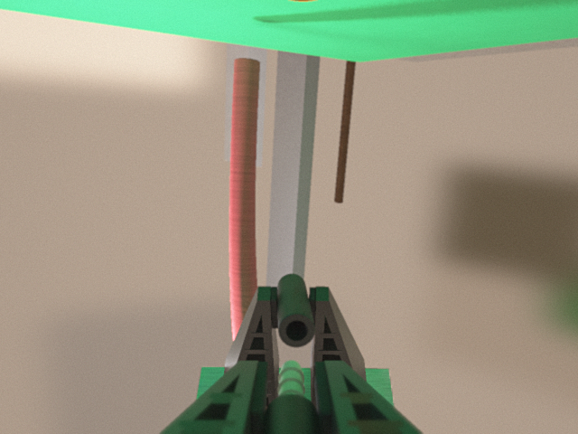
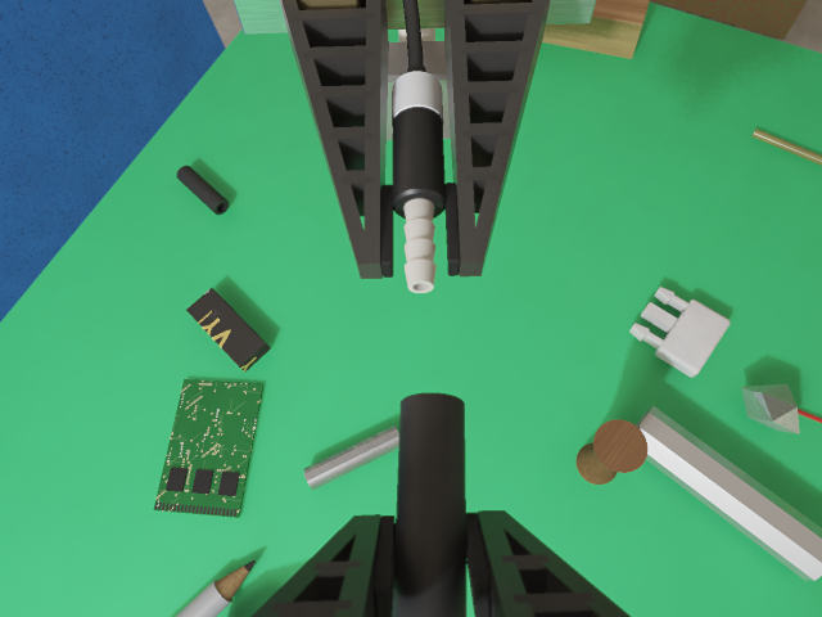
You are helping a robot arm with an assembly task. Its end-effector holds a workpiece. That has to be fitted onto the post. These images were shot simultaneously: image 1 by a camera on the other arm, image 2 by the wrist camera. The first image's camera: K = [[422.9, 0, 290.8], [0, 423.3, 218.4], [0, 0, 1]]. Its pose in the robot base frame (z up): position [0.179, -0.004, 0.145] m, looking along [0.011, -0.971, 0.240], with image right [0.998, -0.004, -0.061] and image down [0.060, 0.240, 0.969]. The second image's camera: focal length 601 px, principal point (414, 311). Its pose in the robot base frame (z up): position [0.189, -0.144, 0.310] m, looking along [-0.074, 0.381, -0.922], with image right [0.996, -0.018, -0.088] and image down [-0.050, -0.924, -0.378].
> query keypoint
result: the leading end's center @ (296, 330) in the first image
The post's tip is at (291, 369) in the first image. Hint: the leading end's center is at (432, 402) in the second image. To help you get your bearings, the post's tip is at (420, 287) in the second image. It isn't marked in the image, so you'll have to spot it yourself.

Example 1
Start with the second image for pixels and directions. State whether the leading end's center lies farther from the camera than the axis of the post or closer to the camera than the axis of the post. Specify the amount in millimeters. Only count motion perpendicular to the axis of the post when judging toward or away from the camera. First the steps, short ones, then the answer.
The second image: leading end at (432, 402), post at (420, 287)
The first image: leading end at (296, 330), post at (291, 369)
Let g be the gap along the axis, d the offset away from the second image's camera, and s the offset to the right in the second image
s ≈ 1.6 mm
In the second image it looks 19.9 mm out along the axis: 0.88 g + 0.48 d = 19.9
In the first image it looks 10.9 mm out along the axis: 0.49 g + 0.87 d = 10.9
Solving: g = 22.8 mm, d = -0.3 mm
Final answer: Closer, 0.3 mm

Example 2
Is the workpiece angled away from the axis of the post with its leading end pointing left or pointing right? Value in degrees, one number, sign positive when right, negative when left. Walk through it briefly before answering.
Leading end at (432, 402)
30 mm back along its center line: (429, 593)
If it were straight, that would be at (437, 593)
The difference has a component of 7.7 px left
At about 6.6 px/mm, that's 7.7 / 6.6 = 1.2 mm
Its tail end leans asin(1.2 / 30) = 2° that way, so its leading end points right
Final answer: 2

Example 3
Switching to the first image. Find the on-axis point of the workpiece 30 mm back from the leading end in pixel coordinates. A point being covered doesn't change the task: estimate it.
(292, 295)

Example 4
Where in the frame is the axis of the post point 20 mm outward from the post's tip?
(291, 333)

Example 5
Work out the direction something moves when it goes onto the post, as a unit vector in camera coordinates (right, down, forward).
[0.00, 0.17, -0.98]

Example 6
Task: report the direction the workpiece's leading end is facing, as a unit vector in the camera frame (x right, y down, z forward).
[0.04, 0.18, -0.98]

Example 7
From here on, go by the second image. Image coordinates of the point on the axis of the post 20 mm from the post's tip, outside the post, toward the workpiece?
(422, 387)

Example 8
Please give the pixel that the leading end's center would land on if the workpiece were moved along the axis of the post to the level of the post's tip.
(429, 285)

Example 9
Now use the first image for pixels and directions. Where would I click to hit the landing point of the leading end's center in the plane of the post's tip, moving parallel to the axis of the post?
(297, 371)

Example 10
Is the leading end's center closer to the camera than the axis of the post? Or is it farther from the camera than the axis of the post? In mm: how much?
Farther, 0.5 mm
